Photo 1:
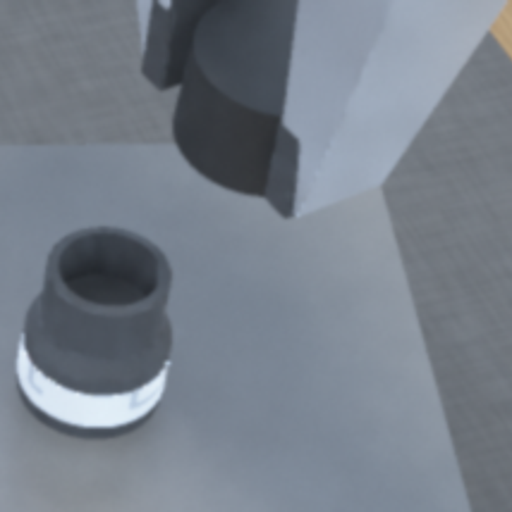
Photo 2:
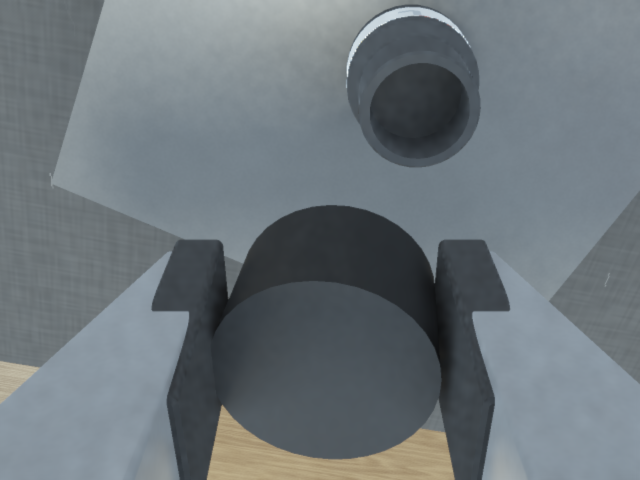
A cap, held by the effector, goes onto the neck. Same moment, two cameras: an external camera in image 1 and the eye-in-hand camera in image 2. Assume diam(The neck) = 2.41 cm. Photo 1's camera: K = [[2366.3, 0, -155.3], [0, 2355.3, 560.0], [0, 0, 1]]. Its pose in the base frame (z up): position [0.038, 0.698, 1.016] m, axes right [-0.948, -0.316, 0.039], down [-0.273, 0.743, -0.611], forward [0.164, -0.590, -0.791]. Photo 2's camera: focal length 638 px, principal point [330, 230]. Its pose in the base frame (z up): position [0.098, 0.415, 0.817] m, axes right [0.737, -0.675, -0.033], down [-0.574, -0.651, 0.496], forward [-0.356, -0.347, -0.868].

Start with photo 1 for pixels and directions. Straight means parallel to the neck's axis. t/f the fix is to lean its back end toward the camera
false
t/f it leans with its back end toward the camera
true
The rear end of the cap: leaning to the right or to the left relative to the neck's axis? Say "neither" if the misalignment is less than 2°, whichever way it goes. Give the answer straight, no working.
Right
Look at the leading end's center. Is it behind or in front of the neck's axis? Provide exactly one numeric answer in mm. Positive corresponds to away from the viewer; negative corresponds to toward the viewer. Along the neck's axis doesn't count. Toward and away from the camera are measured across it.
-1.4
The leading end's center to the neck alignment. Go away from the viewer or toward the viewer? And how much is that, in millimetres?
Away, 1.4 mm
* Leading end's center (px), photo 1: [256, 135]
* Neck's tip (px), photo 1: [109, 269]
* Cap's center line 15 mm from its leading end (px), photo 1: [275, 73]
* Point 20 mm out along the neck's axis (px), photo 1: [123, 192]
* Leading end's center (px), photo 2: [337, 290]
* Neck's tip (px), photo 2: [419, 112]
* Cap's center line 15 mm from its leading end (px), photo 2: [327, 353]
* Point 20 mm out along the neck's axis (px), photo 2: [429, 152]
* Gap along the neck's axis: 40.2 mm
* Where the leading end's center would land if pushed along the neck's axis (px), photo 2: [341, 179]
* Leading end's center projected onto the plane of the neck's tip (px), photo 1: [218, 295]
